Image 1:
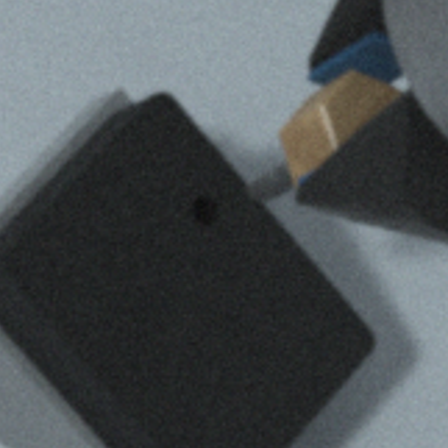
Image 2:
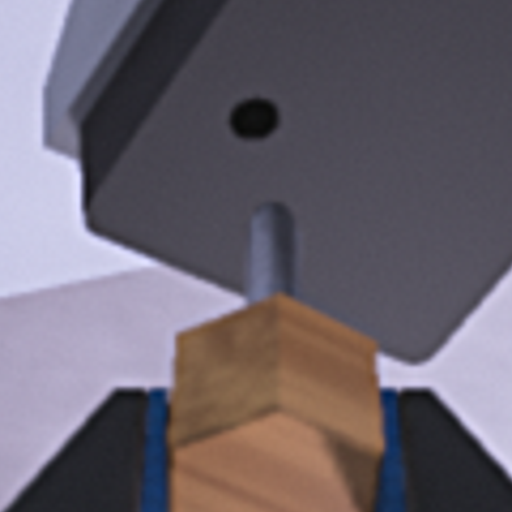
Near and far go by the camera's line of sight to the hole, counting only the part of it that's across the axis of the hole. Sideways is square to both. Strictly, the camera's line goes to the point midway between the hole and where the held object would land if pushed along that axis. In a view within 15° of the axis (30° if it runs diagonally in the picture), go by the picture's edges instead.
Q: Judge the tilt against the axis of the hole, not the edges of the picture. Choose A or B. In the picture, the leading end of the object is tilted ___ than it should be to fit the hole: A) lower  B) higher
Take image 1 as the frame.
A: A

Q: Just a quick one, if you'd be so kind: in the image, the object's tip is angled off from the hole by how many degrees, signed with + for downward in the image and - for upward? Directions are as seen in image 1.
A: +6°

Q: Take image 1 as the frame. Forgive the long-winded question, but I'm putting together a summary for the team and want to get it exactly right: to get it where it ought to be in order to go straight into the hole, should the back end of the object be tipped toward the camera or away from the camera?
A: Toward

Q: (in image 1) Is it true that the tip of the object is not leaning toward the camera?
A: No

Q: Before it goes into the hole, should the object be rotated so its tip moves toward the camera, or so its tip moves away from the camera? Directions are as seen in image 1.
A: It should be rotated so its tip moves away from the camera.
